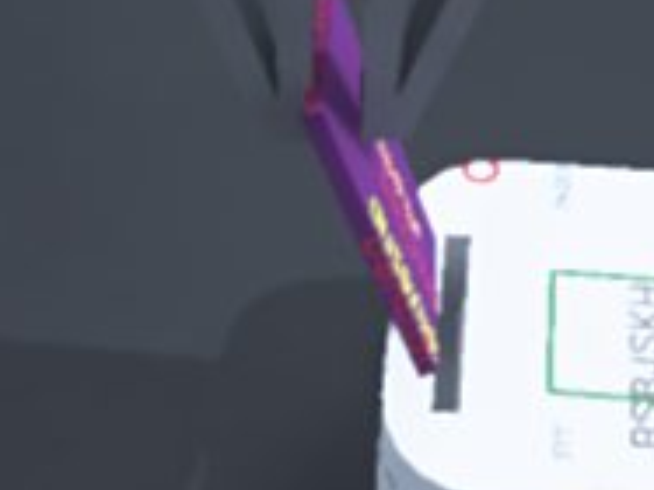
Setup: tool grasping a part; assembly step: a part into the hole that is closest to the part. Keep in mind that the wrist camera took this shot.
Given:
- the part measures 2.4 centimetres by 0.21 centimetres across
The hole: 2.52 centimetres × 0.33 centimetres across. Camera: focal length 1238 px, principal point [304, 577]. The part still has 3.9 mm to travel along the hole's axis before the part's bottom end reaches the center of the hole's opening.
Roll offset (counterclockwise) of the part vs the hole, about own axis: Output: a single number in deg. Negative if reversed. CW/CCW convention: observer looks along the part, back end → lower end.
5.5

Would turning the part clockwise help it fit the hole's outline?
Yes.

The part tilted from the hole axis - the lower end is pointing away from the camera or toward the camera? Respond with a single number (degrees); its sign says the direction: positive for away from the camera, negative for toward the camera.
-12.1

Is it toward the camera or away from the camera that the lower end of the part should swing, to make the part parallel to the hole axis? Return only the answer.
Away

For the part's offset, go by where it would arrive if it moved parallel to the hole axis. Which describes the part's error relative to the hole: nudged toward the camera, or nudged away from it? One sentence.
It's nudged toward the camera.

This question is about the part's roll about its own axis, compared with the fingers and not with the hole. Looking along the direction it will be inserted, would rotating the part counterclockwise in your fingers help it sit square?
Yes

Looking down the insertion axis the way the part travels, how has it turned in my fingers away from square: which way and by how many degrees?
Clockwise, 4.1 degrees

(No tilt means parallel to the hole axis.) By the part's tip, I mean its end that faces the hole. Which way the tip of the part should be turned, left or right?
It should be turned to the left.

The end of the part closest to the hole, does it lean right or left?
It leans right.

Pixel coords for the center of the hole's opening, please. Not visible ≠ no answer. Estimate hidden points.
[451, 320]

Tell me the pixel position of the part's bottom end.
[428, 305]

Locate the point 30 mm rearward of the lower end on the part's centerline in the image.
[326, 64]

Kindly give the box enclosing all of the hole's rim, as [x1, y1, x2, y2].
[430, 233, 471, 414]

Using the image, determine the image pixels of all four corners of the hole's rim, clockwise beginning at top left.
[444, 233], [471, 235], [460, 414], [430, 412]

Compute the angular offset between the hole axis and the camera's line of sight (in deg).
37.5 deg

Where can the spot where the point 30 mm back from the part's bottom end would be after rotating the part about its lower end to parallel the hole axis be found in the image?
[453, 94]
